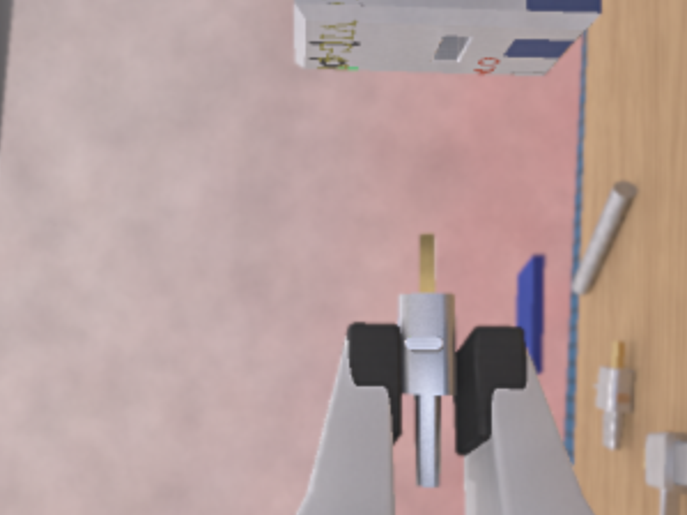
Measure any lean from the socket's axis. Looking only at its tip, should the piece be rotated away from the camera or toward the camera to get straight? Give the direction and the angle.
Toward the camera, 2°
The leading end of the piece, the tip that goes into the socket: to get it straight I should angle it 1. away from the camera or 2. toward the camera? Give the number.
2
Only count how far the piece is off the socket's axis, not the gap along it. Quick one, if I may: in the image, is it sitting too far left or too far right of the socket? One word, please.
left
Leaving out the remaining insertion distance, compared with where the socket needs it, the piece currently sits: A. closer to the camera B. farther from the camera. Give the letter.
B
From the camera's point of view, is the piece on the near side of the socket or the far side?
The far side.
